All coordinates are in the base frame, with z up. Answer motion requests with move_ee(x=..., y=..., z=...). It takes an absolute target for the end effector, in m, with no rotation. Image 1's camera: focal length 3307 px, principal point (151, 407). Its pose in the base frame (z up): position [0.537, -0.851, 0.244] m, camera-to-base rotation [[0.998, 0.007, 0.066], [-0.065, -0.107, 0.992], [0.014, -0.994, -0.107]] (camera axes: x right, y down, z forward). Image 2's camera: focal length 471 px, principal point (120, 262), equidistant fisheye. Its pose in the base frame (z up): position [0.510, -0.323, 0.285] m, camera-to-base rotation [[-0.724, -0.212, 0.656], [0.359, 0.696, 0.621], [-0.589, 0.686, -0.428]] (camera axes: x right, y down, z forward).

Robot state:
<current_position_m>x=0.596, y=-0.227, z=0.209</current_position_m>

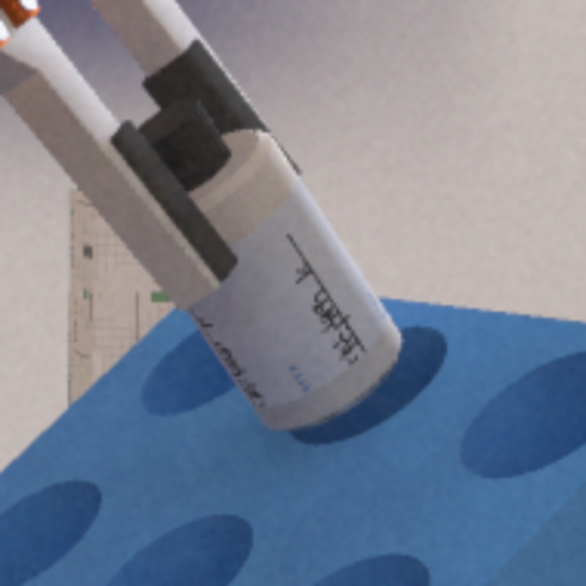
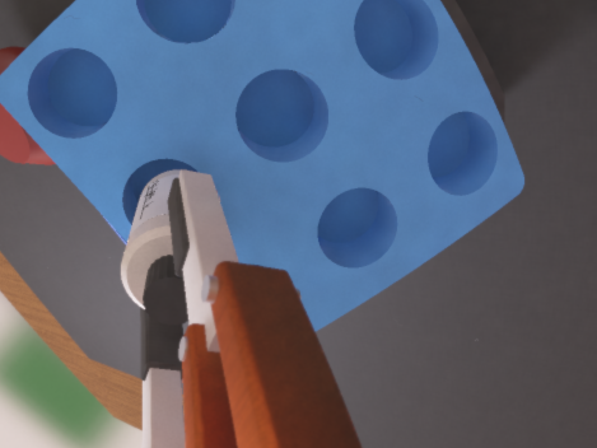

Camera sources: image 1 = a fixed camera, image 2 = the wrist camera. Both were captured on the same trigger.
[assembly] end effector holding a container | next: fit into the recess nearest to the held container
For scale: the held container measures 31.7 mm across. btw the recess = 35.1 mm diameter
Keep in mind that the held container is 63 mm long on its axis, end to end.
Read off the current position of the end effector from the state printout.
x=0.596, y=-0.227, z=0.209
